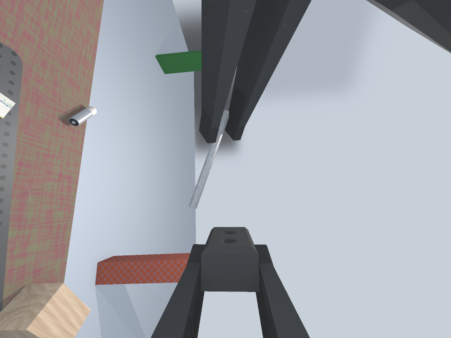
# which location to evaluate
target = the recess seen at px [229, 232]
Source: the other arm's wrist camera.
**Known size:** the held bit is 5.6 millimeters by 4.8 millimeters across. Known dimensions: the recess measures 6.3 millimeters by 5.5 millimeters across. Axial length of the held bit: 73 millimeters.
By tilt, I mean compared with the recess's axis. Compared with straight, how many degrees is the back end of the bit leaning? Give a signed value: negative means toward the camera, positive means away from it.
+4°
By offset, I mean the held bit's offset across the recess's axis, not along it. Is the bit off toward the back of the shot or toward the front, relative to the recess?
Toward the back
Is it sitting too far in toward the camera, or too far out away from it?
Too far out away from it
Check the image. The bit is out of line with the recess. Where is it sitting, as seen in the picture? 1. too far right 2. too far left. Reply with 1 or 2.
2
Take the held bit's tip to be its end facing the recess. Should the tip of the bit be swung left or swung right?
It should be swung right.
